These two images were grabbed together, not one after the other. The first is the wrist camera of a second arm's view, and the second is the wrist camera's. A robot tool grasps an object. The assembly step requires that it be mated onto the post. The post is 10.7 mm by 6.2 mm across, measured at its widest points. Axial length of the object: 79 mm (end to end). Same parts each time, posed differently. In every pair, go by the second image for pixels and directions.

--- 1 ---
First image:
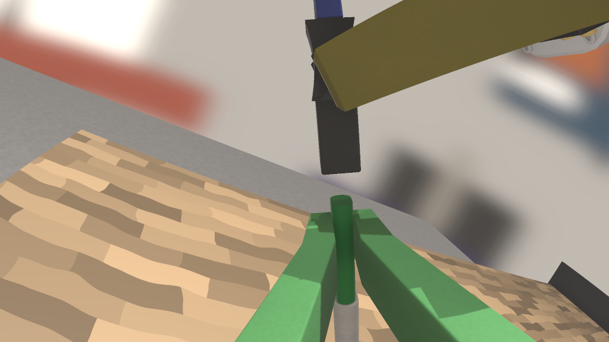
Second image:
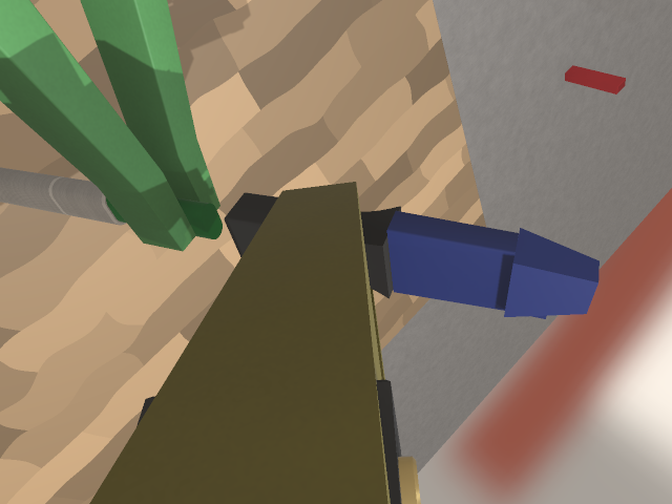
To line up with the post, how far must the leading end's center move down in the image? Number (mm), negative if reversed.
0

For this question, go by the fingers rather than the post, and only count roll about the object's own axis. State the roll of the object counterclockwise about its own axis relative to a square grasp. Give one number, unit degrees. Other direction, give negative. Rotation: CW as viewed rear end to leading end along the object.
0

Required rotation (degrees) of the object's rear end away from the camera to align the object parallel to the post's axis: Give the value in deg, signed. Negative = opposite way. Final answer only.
0

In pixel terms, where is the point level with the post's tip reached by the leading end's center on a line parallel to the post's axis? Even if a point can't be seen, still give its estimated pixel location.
(212, 221)

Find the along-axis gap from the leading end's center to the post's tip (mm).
10 mm

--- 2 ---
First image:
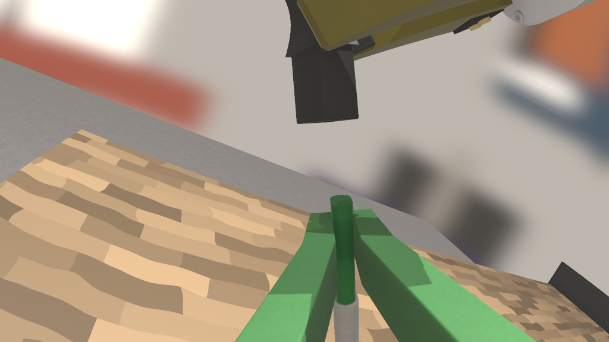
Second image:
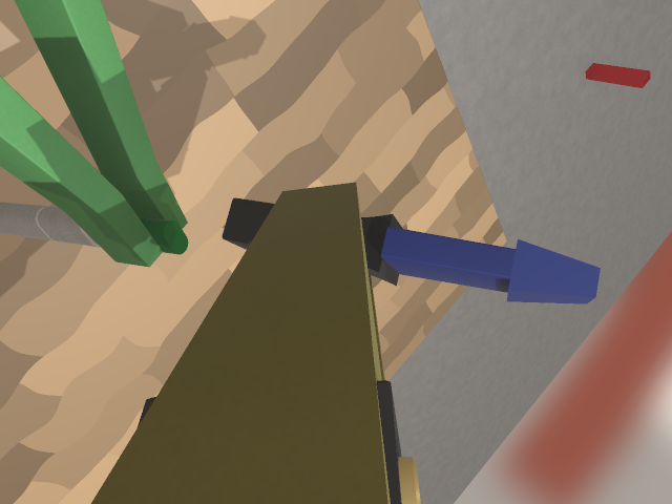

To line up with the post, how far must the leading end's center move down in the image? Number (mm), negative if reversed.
5

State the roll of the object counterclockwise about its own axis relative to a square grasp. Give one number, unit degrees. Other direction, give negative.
31

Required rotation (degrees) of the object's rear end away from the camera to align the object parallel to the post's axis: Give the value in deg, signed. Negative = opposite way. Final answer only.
-4

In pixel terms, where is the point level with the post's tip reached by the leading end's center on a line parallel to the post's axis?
(175, 220)

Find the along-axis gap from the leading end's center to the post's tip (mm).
23 mm

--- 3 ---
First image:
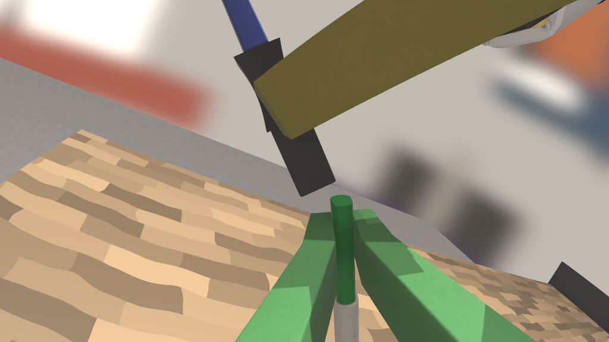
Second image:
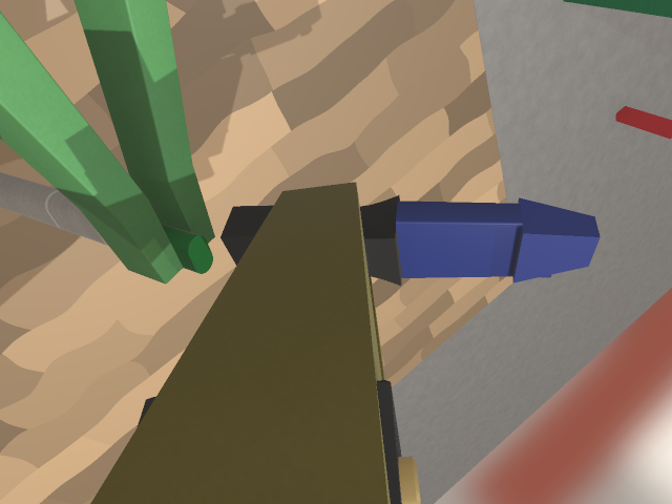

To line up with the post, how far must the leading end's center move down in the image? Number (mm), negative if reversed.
6

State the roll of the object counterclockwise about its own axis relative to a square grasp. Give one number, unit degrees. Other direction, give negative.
5

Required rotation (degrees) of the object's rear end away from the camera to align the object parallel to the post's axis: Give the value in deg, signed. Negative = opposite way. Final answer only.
-11

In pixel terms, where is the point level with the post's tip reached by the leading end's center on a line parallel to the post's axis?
(220, 236)

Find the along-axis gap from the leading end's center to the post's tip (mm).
6 mm

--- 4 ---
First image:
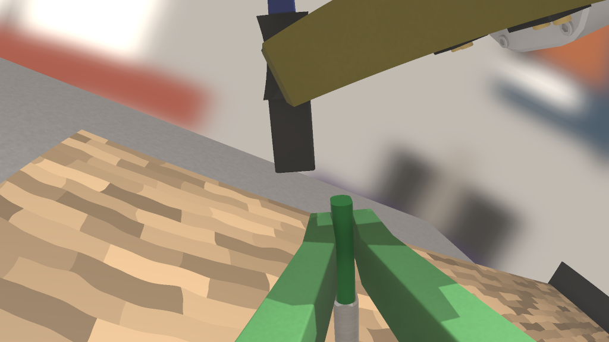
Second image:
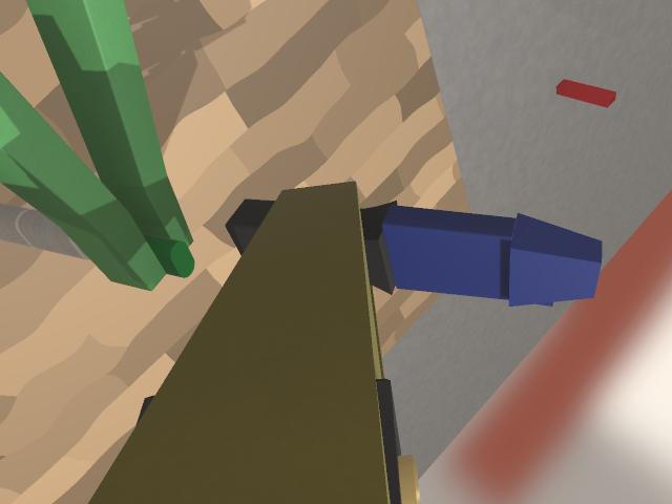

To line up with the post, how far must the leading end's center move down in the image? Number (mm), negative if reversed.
10

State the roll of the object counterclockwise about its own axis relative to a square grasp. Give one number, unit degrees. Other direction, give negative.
0

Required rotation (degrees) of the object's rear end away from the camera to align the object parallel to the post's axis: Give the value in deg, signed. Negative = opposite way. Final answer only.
4

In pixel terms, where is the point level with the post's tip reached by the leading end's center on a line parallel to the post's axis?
(208, 226)

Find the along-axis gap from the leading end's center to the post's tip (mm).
12 mm

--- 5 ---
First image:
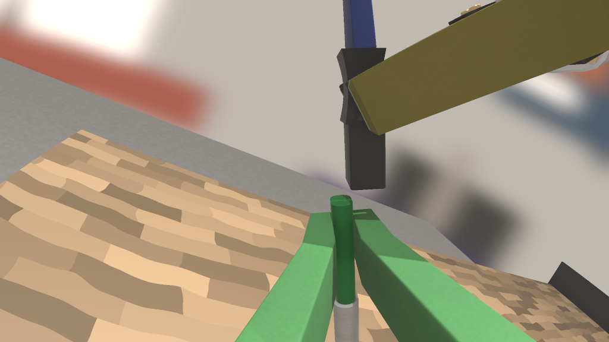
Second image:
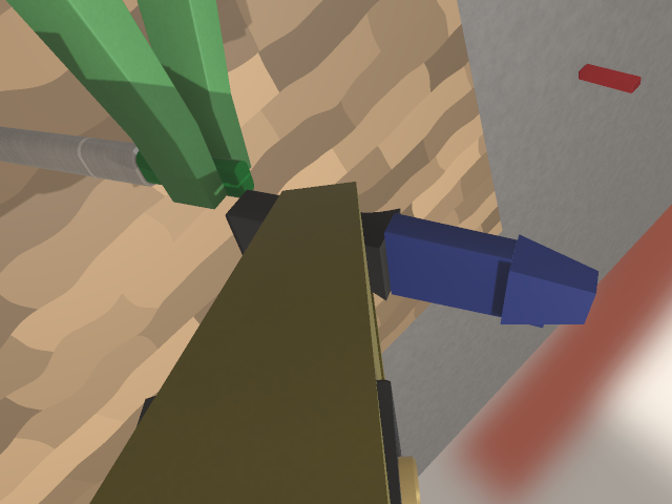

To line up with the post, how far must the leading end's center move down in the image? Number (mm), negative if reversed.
-11

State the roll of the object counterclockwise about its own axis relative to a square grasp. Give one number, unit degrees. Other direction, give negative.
0

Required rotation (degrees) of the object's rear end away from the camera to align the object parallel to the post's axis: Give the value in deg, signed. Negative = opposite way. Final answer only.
1

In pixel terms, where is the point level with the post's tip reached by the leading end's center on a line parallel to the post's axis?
(236, 222)

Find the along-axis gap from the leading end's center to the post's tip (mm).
3 mm

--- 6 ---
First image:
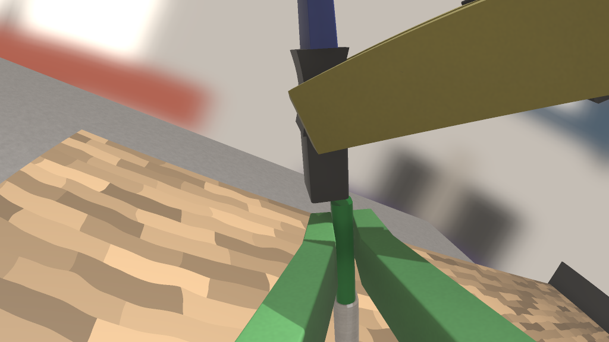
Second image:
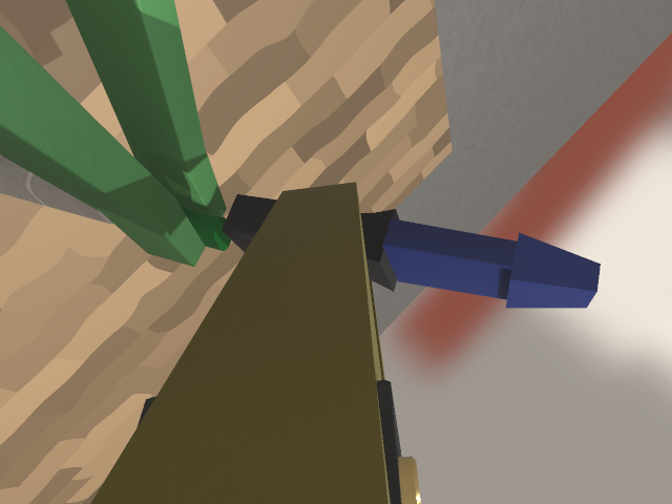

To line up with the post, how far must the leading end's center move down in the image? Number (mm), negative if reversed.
3

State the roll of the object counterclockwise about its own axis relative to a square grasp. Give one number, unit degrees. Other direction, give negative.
19

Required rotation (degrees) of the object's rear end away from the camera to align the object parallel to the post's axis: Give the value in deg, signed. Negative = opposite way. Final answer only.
9

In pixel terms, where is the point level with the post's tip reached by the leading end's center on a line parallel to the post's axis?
(232, 223)

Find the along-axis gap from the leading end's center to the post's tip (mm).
3 mm
